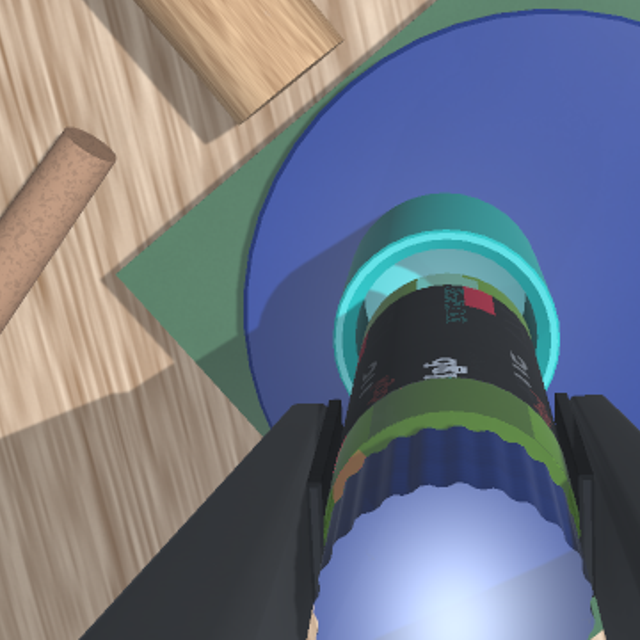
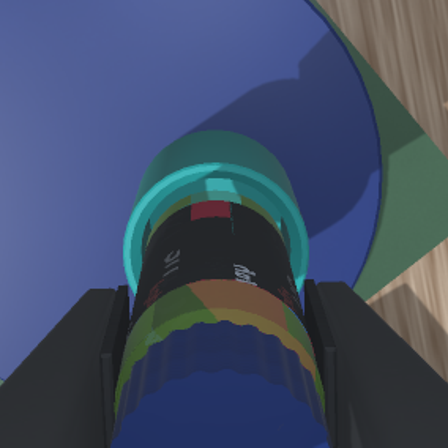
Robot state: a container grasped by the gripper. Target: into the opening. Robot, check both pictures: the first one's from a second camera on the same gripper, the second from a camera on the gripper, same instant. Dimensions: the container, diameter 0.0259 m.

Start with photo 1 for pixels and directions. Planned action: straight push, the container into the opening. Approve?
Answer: Yes. It's lined up and straight, so slide it straight in.
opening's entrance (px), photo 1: (446, 341)
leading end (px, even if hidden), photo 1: (447, 352)
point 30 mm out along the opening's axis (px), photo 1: (449, 419)
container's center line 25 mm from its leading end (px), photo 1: (448, 418)
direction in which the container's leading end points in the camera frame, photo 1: [0.01, -0.13, 0.99]
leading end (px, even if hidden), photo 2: (215, 255)
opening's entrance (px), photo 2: (215, 254)
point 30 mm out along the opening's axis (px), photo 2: (217, 322)
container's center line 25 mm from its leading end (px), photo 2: (217, 310)
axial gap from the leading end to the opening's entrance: 2.6 mm
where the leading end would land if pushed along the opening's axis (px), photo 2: (215, 250)
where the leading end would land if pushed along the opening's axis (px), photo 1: (446, 346)
